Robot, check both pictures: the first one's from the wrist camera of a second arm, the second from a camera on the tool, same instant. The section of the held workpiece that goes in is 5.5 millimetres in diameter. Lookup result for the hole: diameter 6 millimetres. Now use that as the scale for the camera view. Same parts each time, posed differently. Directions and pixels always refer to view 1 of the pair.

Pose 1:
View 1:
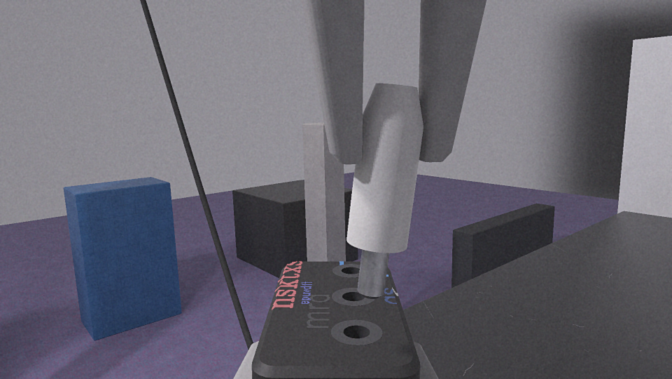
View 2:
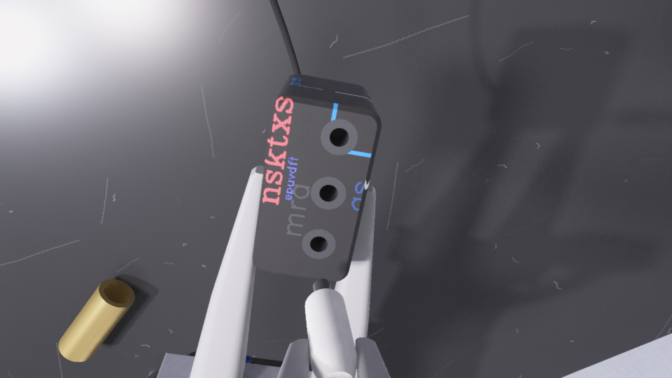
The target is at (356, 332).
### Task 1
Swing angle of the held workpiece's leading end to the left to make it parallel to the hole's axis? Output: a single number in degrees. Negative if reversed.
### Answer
-6

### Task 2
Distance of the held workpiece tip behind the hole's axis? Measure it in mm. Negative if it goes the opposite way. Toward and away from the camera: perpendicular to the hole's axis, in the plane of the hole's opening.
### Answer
-7.5

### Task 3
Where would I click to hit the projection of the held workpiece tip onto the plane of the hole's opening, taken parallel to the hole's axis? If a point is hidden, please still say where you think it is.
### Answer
(369, 350)

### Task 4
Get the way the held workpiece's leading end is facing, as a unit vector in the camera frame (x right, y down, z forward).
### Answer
[-0.10, 0.98, 0.18]

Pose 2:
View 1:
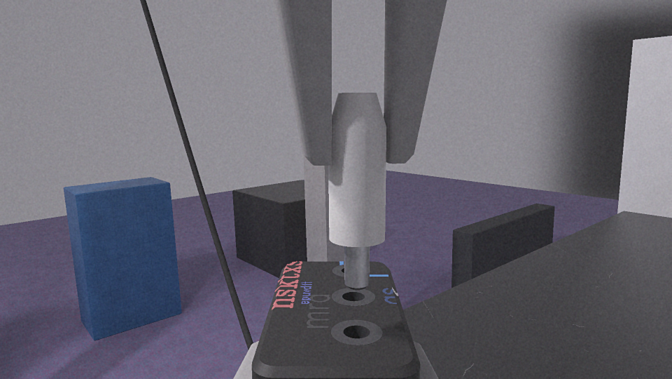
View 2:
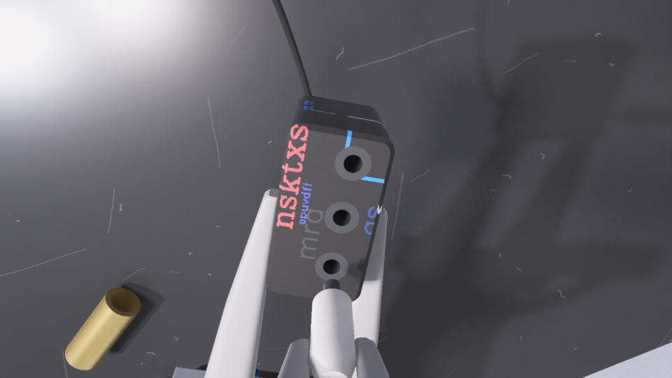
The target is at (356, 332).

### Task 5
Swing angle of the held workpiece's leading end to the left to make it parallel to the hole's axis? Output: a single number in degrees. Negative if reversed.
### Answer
0

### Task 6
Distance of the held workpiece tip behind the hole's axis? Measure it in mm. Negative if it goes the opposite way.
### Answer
0.0

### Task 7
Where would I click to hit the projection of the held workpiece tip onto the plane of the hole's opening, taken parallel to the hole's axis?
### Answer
(356, 331)

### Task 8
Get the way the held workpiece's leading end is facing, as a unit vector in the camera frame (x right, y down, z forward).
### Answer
[0.01, 0.98, 0.19]

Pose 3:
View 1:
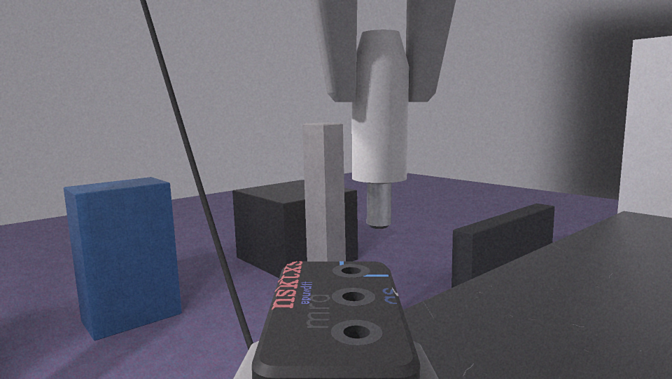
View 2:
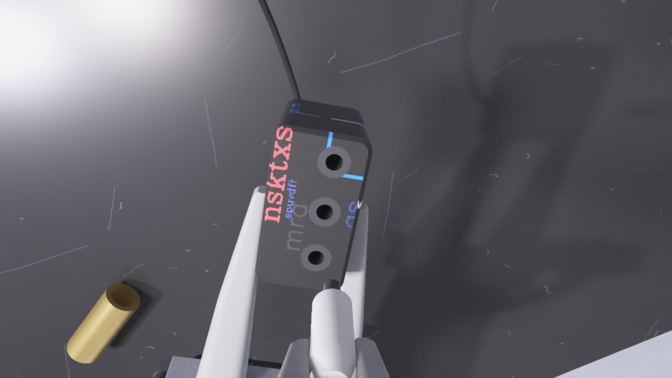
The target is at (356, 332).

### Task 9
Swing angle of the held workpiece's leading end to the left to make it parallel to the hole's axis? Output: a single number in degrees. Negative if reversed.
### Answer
0

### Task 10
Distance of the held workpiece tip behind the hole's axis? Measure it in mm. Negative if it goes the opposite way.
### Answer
4.9

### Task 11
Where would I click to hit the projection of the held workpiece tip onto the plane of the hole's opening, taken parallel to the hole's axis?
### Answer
(377, 322)

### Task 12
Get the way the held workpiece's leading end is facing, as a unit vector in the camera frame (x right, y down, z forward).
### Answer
[0.01, 0.98, 0.18]
